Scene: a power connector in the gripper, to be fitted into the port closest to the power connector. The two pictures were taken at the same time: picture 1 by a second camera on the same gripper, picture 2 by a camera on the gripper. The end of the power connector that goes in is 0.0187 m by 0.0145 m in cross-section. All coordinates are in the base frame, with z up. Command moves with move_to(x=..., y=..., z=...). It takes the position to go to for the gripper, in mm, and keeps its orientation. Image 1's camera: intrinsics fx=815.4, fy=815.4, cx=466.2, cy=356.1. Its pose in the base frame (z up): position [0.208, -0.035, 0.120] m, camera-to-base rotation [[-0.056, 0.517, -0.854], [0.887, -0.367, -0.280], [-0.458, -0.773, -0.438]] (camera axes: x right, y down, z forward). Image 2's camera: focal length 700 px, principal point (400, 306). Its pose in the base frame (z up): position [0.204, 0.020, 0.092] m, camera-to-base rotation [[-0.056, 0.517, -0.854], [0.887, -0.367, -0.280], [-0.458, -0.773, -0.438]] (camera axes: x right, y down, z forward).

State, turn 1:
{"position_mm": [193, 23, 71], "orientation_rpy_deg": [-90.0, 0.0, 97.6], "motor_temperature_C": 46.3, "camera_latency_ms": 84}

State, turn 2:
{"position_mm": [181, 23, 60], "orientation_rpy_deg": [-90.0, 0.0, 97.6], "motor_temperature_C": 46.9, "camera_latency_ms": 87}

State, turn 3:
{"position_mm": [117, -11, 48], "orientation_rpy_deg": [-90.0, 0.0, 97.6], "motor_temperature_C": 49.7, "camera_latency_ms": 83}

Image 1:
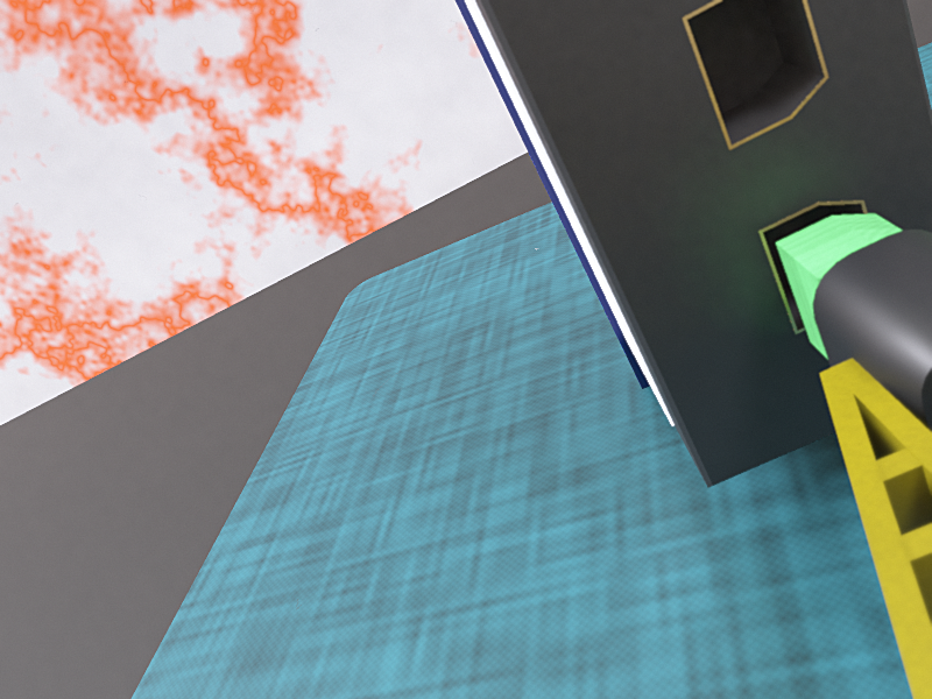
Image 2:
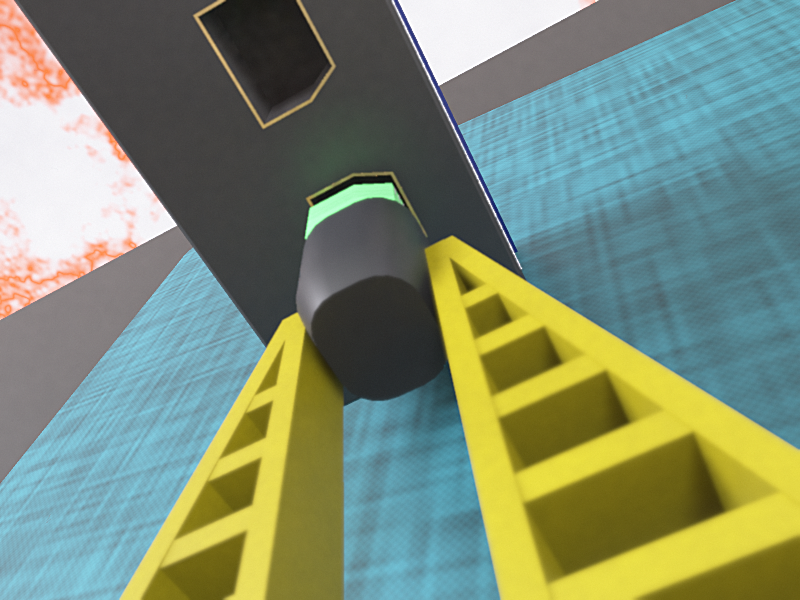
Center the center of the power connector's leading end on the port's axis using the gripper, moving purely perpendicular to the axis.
move_to(x=117, y=-11, z=48)
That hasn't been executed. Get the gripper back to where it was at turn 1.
move_to(x=193, y=23, z=71)
